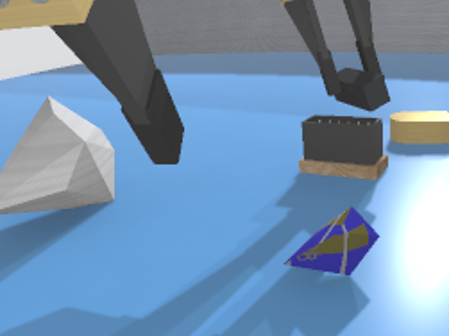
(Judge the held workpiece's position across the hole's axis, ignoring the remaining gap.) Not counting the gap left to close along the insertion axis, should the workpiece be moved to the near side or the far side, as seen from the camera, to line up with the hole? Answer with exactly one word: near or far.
near

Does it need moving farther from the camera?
No.

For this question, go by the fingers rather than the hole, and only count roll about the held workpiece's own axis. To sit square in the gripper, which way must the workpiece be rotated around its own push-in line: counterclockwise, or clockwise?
It must be rotated clockwise, by 16 degrees.

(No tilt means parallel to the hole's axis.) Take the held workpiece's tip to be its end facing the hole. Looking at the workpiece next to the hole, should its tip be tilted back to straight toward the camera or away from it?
Its tip should be tilted back toward the camera.

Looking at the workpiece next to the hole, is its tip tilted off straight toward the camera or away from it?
Its tip is tilted off away from the camera.

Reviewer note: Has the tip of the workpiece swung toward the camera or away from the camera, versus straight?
The tip has swung 11° away from the camera.

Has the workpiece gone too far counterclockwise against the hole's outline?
No

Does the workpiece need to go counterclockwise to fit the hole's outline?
Yes

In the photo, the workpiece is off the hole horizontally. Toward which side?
The right side

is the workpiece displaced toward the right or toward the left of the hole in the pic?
toward the right

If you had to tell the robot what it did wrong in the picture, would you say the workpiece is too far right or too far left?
I'd say it's too far right.

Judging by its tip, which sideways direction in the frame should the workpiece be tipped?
Left

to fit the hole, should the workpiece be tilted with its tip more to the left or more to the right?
left

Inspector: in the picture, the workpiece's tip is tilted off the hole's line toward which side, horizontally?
Right
